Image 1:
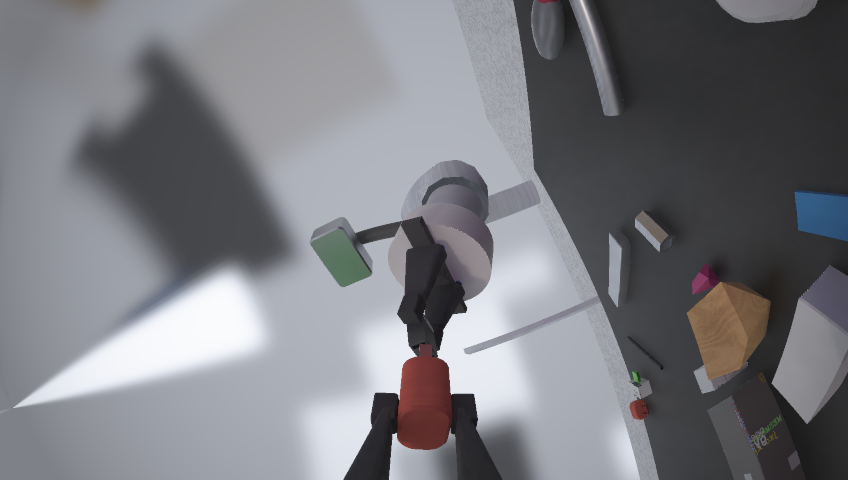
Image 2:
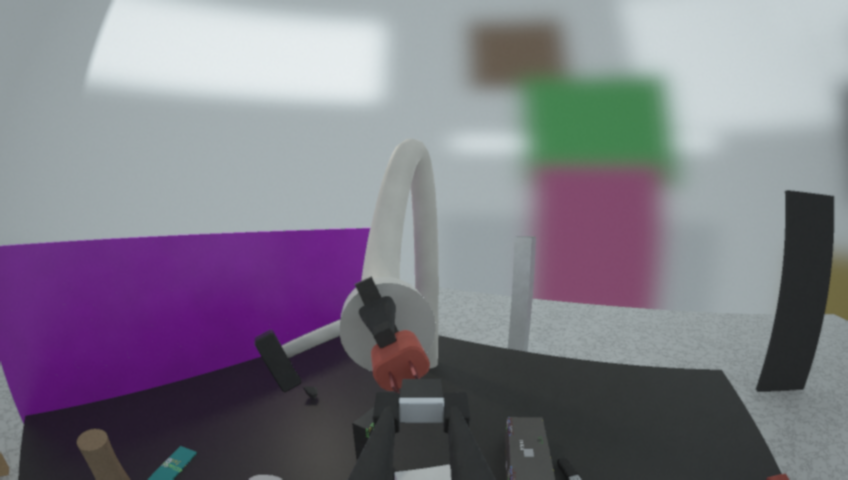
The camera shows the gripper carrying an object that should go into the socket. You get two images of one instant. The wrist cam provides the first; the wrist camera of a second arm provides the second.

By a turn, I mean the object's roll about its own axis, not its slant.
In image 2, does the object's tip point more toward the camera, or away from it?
Toward
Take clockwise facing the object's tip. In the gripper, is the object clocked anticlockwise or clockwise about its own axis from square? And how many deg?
4 degrees anticlockwise
